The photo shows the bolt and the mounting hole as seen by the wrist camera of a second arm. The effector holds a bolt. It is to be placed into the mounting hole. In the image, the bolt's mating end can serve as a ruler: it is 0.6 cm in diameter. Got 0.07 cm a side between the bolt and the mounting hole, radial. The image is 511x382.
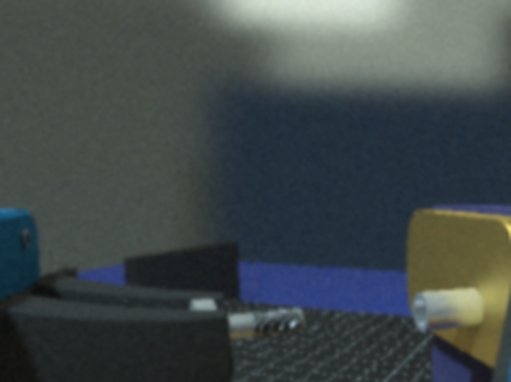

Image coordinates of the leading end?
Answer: (299, 319)

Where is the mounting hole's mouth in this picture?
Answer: (420, 312)

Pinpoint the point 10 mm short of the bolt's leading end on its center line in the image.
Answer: (262, 324)

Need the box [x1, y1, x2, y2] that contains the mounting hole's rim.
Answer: [415, 298, 425, 325]

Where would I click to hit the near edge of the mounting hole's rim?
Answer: (425, 311)

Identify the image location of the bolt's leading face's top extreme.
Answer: (298, 308)

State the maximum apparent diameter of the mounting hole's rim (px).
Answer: 27

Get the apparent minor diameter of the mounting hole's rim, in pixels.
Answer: 10

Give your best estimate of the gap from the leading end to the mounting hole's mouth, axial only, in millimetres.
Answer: 33

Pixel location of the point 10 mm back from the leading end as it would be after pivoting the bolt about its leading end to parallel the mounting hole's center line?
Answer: (260, 322)

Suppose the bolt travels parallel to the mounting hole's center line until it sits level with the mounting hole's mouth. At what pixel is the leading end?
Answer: (419, 310)

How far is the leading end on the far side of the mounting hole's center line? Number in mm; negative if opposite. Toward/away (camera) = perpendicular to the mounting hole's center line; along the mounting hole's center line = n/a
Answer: 0

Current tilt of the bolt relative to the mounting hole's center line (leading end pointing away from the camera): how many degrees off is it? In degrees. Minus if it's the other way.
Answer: 10.7

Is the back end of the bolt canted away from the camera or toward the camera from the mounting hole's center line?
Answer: toward

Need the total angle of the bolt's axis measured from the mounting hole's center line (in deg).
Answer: 11.0
